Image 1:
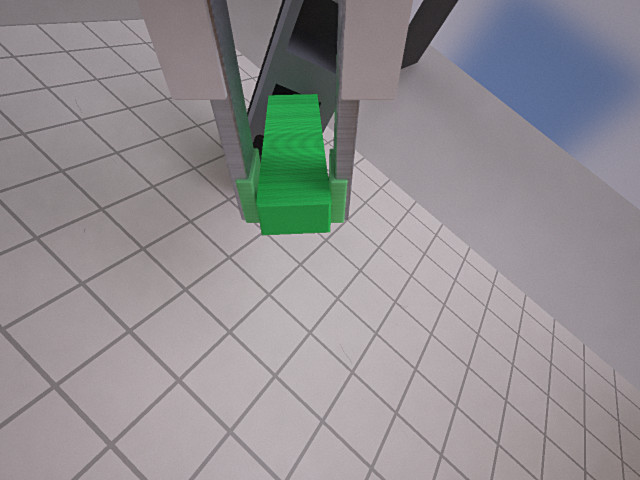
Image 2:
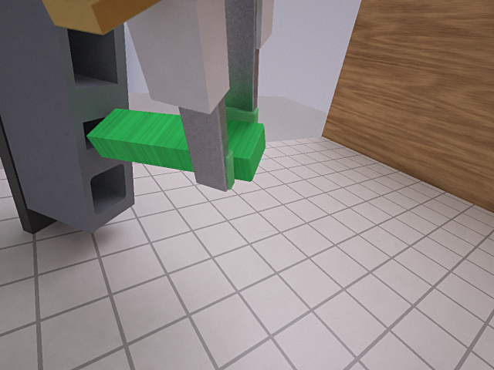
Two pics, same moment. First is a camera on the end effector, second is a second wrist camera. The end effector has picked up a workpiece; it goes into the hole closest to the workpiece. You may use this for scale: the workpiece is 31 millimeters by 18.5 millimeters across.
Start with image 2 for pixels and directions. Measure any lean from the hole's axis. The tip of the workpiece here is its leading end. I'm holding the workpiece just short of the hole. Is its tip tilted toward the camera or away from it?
Away from the camera.

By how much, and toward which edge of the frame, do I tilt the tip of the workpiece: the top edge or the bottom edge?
6.9° toward the top edge

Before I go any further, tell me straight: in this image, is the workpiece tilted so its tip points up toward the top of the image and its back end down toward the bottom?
No

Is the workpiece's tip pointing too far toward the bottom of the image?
Yes

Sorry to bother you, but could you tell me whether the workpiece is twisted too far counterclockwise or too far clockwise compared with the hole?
Counterclockwise
